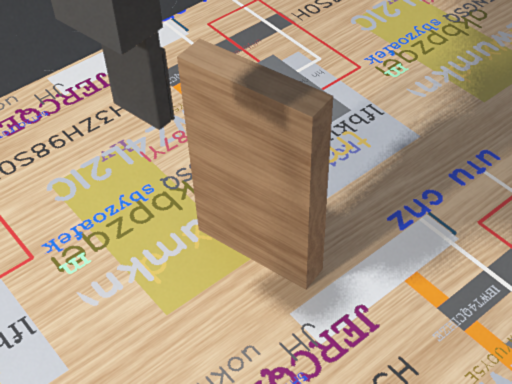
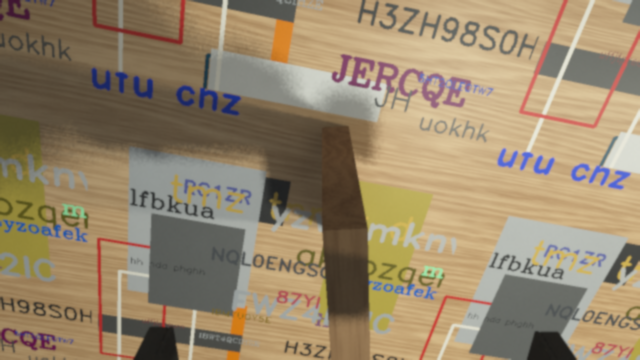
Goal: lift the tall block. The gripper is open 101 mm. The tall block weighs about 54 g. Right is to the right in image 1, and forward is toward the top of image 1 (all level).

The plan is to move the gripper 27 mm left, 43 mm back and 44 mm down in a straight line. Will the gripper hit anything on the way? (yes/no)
yes
